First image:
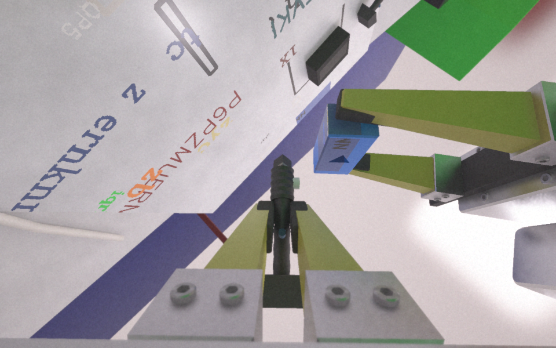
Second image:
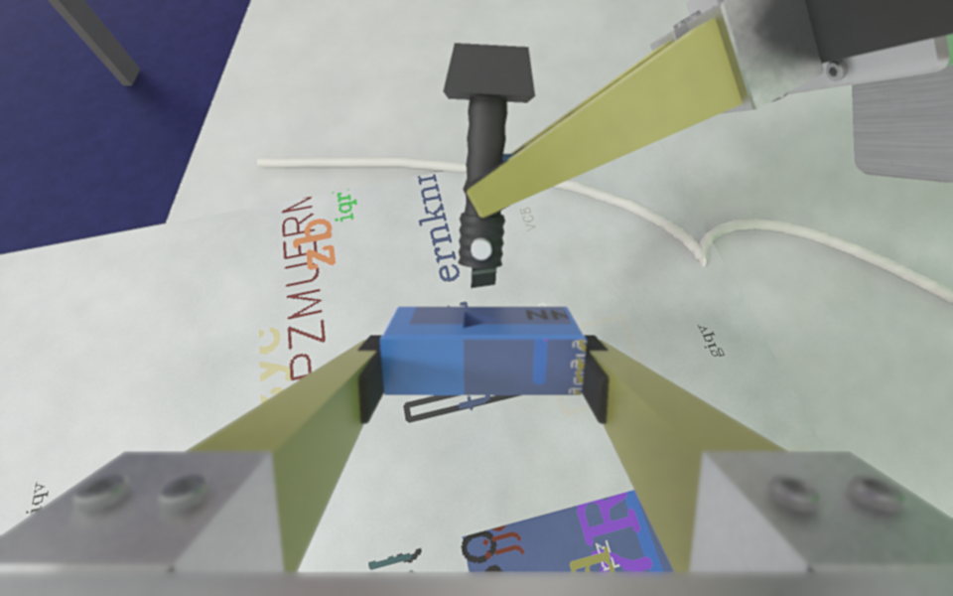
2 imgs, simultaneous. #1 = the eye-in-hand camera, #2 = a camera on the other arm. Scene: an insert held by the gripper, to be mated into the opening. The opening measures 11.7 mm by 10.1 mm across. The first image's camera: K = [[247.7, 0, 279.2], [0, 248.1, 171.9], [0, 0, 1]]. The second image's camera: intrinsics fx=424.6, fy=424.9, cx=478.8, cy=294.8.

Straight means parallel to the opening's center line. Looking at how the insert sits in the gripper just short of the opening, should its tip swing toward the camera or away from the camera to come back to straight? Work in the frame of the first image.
Its tip should swing 3° toward the camera.

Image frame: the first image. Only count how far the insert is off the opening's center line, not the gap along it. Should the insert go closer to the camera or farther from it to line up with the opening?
Farther

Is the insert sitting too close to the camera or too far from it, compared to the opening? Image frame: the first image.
Too close

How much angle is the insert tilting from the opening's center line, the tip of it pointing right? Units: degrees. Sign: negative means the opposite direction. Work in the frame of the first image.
-2

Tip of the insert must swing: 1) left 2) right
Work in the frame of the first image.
2

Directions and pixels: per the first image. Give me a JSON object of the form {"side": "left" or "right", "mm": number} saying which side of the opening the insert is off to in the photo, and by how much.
{"side": "left", "mm": 29.6}

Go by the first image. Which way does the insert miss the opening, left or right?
left
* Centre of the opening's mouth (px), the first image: (340, 160)
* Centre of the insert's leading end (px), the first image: (282, 158)
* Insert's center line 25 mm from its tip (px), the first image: (282, 205)
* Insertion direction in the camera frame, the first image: [0.04, -0.94, 0.33]
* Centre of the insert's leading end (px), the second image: (479, 284)
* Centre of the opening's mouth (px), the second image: (476, 319)
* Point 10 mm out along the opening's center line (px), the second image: (476, 282)
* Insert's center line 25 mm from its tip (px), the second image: (483, 207)
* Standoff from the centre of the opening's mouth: 0.4 mm
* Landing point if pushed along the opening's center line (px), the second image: (479, 285)
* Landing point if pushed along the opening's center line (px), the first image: (282, 157)
